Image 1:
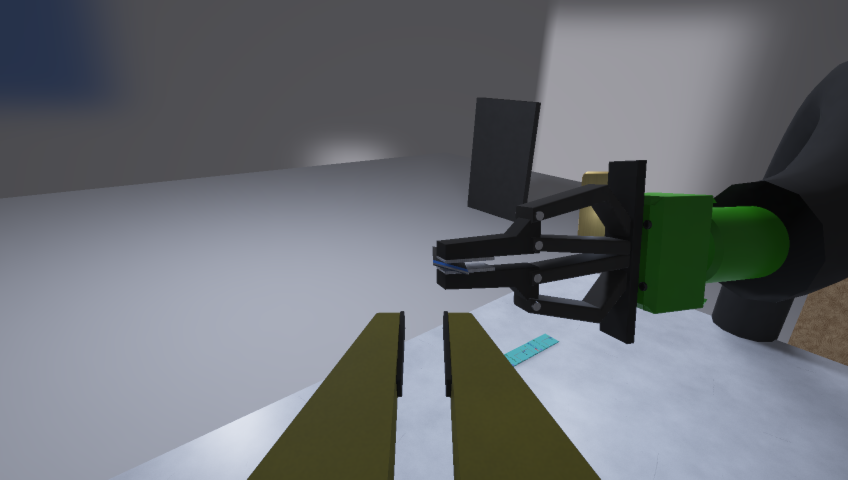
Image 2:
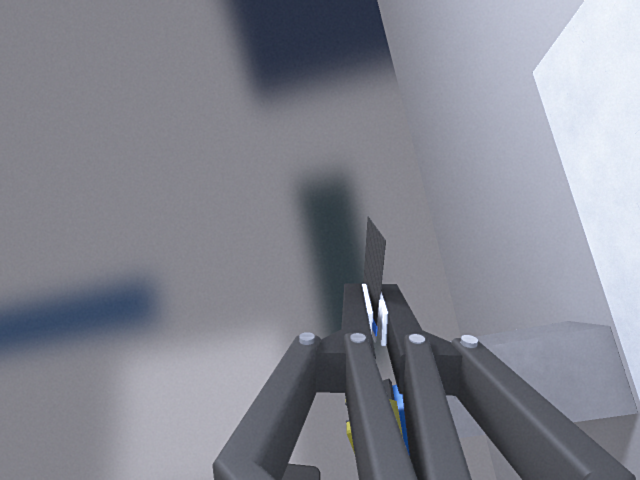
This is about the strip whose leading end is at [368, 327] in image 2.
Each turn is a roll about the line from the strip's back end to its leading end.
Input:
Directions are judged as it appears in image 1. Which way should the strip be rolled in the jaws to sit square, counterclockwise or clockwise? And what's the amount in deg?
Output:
15.9 degrees counterclockwise
